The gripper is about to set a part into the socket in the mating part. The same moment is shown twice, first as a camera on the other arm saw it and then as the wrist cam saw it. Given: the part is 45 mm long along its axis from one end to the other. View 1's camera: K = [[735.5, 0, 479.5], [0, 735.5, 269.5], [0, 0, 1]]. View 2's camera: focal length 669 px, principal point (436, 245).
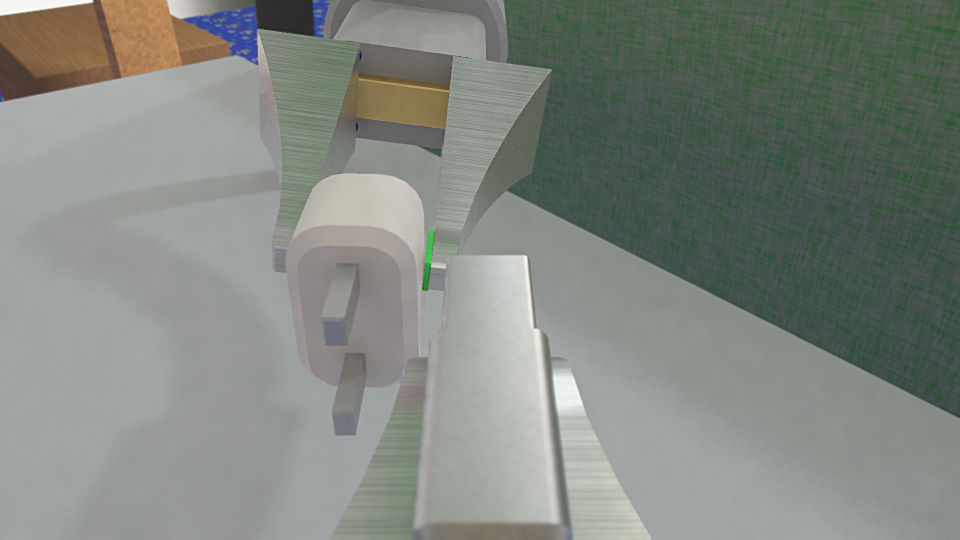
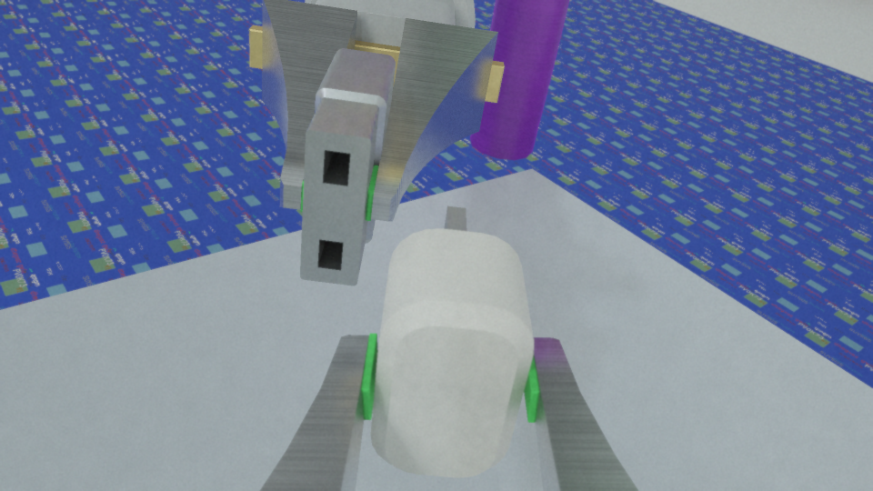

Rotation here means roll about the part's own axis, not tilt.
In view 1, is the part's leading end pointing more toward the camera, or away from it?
toward
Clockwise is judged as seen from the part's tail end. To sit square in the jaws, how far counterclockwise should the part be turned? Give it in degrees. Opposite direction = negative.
6
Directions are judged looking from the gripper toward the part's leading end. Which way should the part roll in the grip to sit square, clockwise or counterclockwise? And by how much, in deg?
6° counterclockwise
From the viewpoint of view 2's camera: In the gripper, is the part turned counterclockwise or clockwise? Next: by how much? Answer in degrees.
6° clockwise
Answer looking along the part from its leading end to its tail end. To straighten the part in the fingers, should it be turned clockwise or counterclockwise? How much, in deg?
6° clockwise
